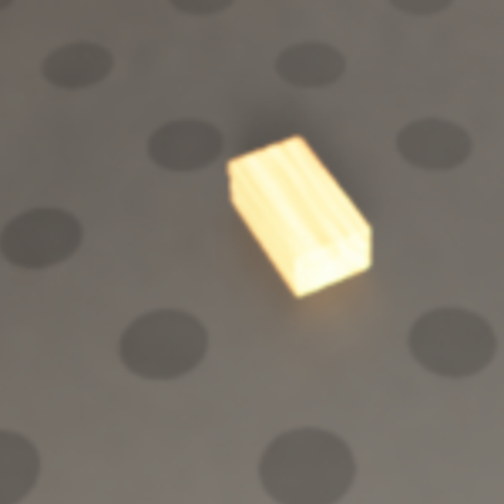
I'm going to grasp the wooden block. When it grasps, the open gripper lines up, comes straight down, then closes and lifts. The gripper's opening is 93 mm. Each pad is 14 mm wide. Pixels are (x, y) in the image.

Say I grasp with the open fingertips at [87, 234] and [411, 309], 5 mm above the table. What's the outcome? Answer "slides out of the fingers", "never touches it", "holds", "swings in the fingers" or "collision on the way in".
slides out of the fingers
